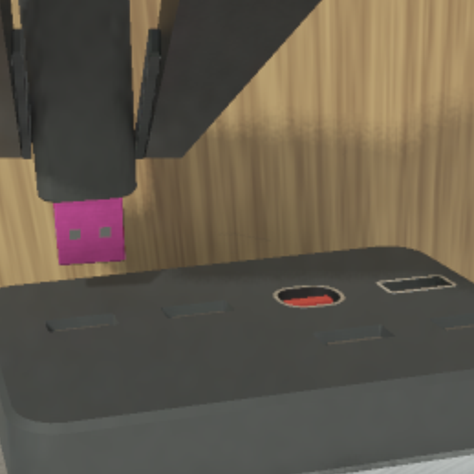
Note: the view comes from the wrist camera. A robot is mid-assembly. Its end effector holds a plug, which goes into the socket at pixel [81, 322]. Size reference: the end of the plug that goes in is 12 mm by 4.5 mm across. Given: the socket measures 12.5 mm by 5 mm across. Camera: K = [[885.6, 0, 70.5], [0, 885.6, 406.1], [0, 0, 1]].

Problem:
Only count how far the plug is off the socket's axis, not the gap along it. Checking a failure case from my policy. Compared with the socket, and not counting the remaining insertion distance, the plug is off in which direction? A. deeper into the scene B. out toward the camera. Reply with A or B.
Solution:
A
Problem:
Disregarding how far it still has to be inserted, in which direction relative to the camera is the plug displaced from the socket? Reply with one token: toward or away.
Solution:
away
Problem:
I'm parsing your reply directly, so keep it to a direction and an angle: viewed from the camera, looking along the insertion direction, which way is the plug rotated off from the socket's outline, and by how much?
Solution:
clockwise 11°
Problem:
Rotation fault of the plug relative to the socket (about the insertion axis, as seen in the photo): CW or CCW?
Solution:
CW
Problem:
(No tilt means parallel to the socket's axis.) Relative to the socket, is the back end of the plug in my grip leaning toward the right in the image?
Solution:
No
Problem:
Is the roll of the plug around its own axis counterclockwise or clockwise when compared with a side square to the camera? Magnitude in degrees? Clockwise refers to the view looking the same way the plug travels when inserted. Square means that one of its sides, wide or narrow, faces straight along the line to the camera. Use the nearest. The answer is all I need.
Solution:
0°
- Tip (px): [91, 259]
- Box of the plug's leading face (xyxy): [58, 252, 125, 266]
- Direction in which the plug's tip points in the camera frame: [0.08, 0.85, 0.51]
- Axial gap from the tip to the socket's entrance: 8.3 mm
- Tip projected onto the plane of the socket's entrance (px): [93, 301]
